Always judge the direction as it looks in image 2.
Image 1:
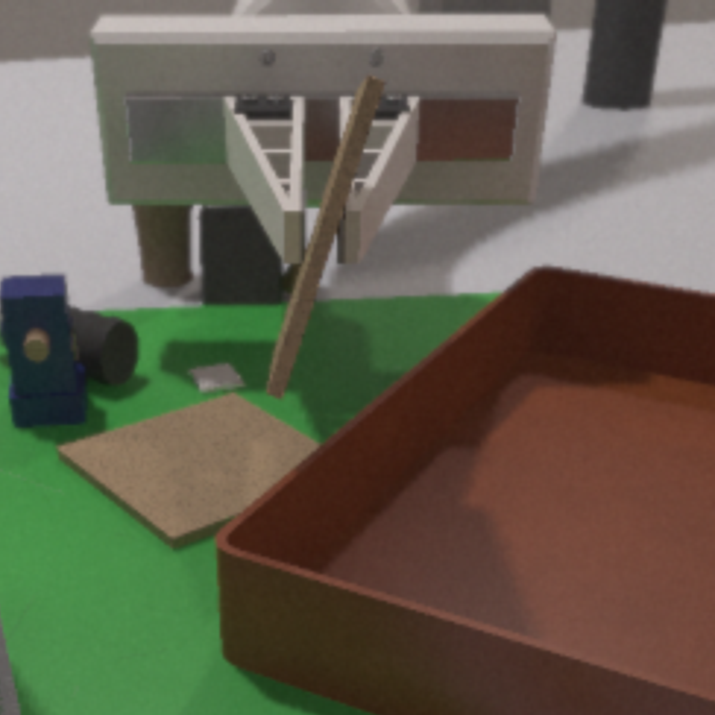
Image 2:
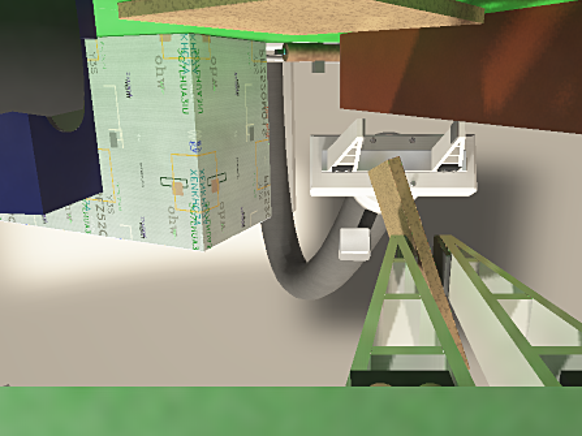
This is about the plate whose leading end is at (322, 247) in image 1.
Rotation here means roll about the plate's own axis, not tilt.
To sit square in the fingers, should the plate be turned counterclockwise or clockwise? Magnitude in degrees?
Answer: clockwise, 19°
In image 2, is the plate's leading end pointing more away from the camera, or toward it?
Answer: away
